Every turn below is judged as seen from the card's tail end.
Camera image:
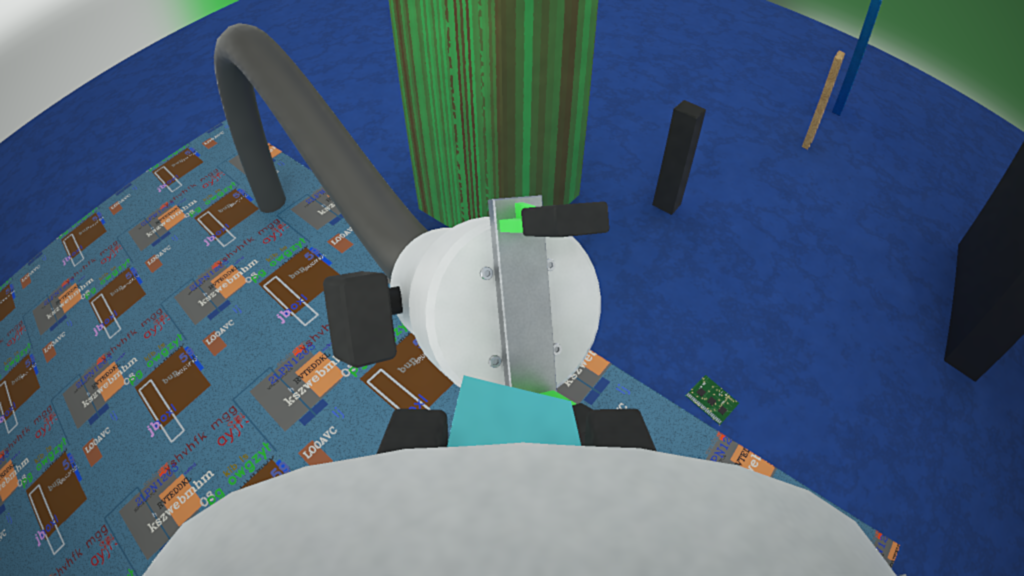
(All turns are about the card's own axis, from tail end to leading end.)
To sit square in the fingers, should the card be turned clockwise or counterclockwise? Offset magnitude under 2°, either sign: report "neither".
Counterclockwise
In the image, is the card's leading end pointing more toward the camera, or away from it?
Away
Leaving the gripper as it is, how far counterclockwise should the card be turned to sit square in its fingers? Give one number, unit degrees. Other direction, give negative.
15
